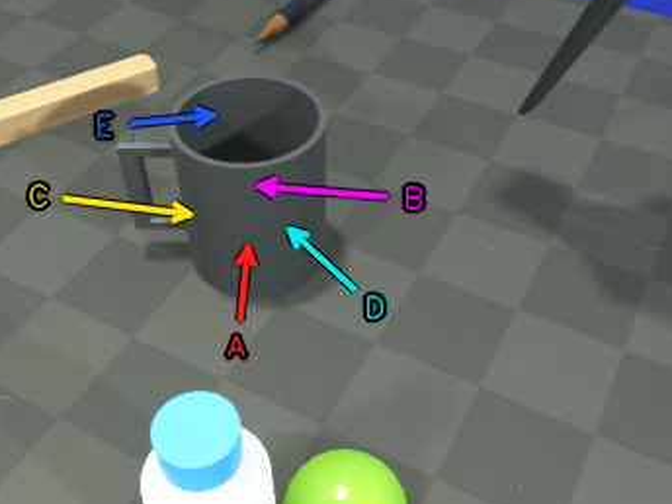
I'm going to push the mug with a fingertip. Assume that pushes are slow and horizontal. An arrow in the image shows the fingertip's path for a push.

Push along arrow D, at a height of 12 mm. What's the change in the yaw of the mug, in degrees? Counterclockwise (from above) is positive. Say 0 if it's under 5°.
12
